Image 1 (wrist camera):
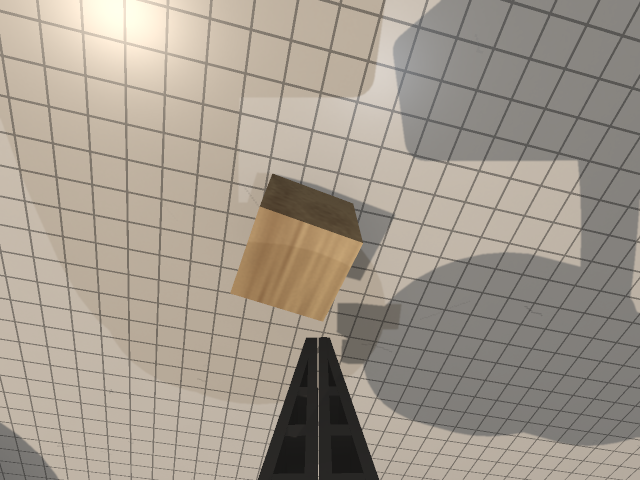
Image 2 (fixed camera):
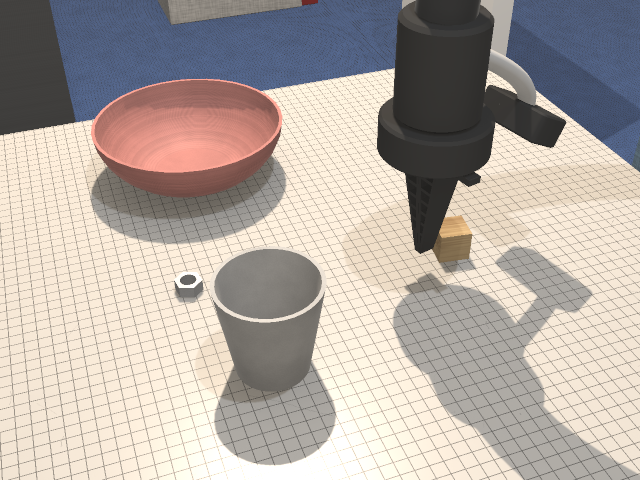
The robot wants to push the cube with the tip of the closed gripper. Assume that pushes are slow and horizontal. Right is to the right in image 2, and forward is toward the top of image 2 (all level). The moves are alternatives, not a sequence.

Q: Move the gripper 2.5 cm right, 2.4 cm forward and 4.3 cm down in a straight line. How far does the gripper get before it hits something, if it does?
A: About 1.5 cm

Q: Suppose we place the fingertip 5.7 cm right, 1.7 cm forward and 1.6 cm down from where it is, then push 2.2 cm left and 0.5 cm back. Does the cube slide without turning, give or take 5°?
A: No.

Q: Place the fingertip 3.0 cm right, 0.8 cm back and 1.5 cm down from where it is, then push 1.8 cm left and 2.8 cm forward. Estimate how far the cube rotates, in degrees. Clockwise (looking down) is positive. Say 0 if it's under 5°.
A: 46
